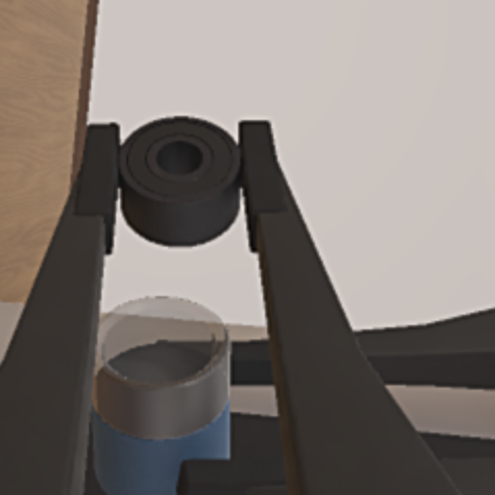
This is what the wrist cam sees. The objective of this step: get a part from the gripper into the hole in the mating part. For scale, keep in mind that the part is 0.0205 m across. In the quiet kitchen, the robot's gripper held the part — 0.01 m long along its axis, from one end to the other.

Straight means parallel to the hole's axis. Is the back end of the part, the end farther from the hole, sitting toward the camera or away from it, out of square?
Toward the camera
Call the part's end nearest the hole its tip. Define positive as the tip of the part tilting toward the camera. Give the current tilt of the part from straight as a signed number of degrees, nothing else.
-16
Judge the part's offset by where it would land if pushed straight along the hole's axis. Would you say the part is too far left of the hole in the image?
No
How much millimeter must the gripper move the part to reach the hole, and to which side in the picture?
4.3 mm to the left
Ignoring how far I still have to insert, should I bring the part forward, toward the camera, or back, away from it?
I should bring it back.
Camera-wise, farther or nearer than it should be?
Nearer
